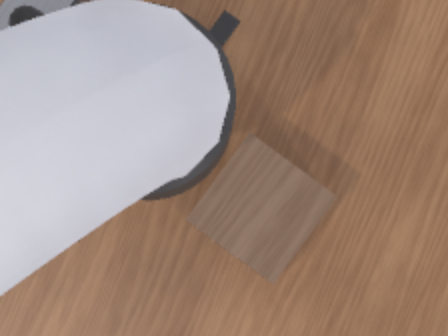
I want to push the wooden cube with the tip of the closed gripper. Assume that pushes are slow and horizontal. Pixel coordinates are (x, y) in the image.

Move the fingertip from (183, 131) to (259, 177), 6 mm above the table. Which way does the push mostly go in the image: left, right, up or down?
right

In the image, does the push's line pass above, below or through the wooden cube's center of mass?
Above it

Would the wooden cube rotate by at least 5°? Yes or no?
Yes
